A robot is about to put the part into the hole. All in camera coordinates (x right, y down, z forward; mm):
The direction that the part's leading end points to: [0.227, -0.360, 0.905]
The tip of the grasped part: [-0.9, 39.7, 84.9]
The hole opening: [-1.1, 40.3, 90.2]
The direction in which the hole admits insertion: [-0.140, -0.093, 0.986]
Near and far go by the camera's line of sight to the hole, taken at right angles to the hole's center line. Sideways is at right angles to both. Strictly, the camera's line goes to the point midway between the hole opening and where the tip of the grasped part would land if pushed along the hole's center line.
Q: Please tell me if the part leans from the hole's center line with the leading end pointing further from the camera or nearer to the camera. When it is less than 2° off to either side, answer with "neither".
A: Nearer

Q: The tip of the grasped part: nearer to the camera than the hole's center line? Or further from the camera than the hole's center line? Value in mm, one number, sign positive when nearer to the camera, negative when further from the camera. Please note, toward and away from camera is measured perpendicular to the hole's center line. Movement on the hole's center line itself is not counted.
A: +1

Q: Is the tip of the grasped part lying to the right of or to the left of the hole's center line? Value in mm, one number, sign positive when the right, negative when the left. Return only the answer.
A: 0

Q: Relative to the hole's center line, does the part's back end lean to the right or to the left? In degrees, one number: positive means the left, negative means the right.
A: +24
